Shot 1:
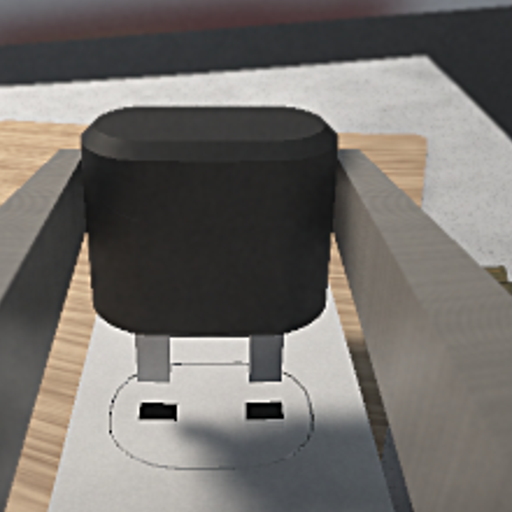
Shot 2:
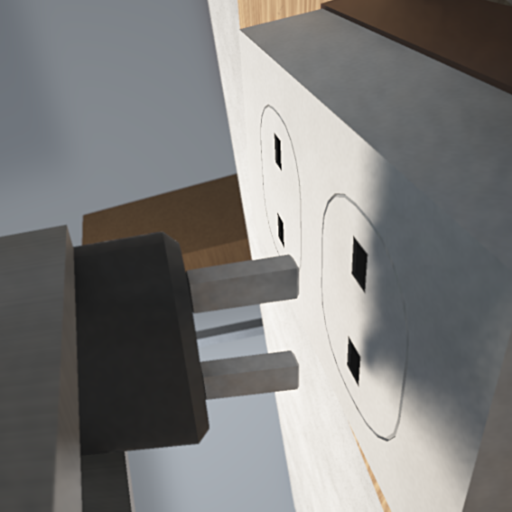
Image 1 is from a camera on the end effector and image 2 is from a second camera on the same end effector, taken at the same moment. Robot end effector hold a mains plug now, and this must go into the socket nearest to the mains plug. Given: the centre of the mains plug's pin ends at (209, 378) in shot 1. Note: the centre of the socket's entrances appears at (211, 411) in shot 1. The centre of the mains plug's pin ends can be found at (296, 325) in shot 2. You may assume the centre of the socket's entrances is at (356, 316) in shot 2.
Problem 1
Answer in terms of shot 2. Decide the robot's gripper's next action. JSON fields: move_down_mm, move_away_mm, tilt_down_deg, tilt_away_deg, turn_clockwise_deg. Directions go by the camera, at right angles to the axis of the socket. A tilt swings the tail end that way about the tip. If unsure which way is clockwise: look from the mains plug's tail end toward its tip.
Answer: {"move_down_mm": -0.2, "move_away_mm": -0.2, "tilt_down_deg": 0, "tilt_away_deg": 0, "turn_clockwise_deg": 0}
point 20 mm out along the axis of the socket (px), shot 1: (210, 339)
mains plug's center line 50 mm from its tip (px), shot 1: (209, 152)
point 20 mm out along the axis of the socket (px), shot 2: (236, 333)
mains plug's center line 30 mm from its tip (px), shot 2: (127, 348)
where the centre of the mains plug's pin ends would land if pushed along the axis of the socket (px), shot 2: (356, 317)
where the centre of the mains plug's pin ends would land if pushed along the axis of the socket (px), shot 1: (209, 411)
